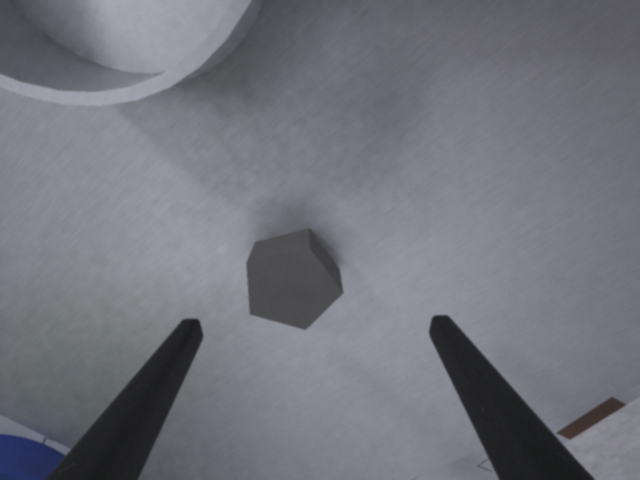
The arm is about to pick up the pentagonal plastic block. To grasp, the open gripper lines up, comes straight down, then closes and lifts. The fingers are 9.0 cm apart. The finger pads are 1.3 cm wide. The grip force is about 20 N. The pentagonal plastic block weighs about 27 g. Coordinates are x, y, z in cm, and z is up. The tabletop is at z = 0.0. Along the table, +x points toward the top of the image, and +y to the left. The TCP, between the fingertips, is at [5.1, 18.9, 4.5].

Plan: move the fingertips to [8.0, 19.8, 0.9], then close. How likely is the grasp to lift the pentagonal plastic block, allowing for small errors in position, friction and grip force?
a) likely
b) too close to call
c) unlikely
c

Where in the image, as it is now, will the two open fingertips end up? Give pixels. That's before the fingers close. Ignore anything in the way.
[197, 223] and [392, 222]

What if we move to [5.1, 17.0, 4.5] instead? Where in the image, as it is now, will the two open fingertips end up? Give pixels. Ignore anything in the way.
[251, 327] and [478, 323]

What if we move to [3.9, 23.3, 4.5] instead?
[97, 352] and [318, 348]

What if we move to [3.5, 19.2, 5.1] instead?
[195, 370] and [422, 366]

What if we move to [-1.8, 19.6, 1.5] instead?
[228, 382] and [380, 379]

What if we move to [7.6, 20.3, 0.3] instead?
[193, 227] and [378, 225]

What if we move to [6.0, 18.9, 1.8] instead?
[218, 272] and [412, 270]

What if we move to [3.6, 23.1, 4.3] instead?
[107, 353] and [322, 350]
